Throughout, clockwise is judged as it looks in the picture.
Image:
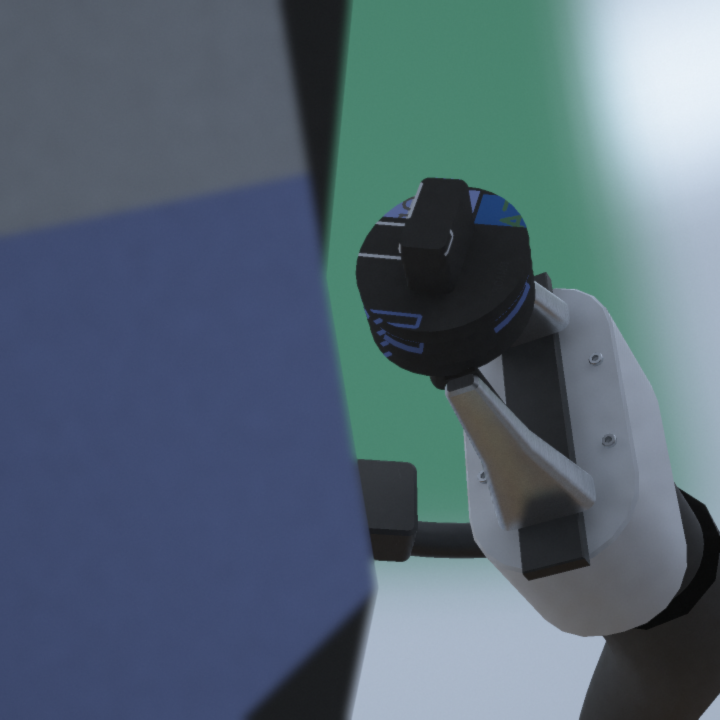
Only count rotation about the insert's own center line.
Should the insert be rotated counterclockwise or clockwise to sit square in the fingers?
counterclockwise
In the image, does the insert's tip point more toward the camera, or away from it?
toward
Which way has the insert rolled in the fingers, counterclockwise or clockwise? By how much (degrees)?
clockwise, 17°
